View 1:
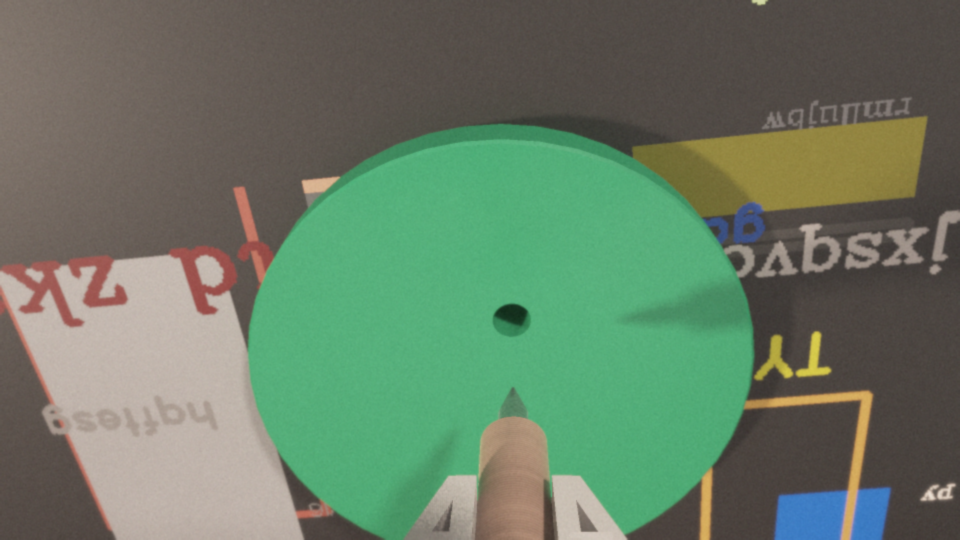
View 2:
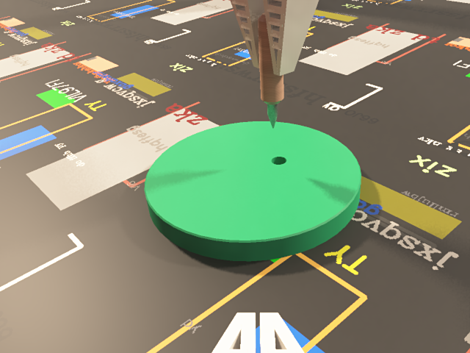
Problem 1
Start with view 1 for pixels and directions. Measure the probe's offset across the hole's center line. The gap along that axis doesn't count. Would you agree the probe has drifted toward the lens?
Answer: No
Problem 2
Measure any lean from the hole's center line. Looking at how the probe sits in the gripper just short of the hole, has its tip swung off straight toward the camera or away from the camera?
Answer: Its tip has swung 2° away from the camera.
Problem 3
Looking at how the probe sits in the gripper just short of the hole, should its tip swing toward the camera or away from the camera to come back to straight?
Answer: Its tip should swing 2° toward the camera.
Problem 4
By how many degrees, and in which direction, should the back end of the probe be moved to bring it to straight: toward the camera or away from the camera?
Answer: 2°, away from the camera
